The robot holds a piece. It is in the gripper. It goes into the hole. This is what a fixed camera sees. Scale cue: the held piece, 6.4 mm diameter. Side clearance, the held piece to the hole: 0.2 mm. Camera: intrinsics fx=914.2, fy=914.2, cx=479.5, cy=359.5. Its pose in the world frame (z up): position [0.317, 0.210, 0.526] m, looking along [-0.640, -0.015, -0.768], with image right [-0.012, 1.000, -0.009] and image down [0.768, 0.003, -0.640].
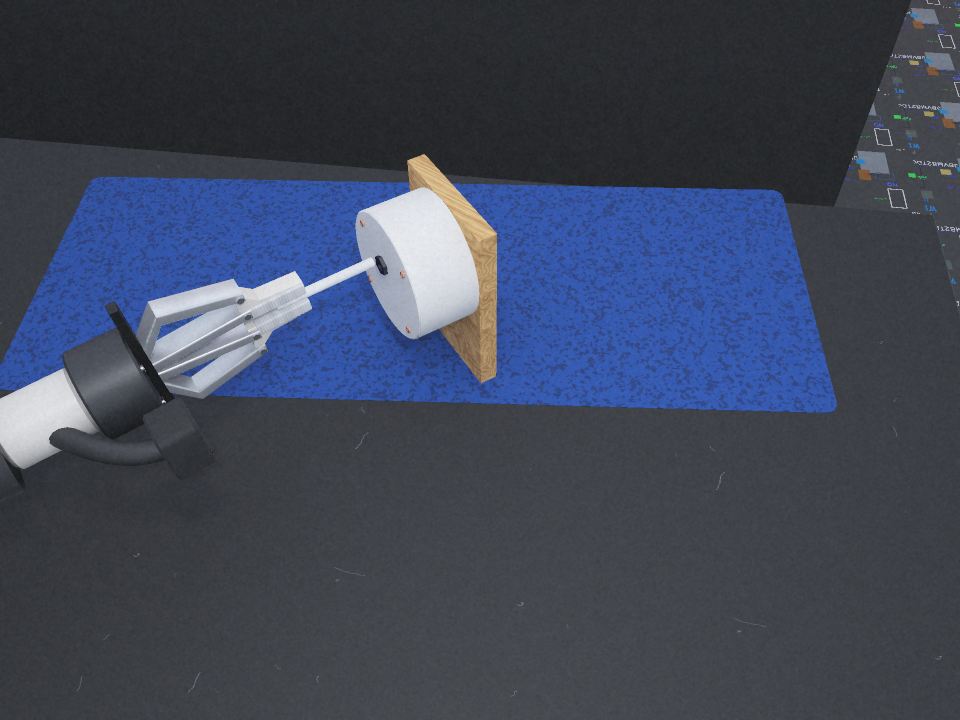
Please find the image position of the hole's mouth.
(379, 266)
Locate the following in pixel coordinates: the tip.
(372, 261)
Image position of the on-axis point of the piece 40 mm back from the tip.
(316, 287)
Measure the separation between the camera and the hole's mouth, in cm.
61.1 cm
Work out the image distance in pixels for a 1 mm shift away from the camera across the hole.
0.4
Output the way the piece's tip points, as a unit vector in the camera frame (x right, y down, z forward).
[0.85, -0.44, 0.29]
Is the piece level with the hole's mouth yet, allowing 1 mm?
no
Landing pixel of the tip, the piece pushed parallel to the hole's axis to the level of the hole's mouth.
(382, 257)
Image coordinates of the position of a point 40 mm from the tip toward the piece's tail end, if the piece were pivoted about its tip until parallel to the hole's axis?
(316, 285)
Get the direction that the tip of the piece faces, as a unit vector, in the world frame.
[-0.53, 0.85, 0.05]
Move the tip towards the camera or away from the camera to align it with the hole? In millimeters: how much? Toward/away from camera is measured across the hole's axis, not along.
Unclear from this view: probably between 7.0 mm away and 18.0 mm away. I'd look again from closer, or from another side.
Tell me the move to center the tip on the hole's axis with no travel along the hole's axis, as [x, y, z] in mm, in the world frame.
[-5.2, -3.2, -12.3]
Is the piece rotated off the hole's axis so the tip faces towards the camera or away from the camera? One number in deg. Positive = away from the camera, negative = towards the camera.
-2
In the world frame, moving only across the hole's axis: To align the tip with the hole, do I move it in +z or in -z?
-z
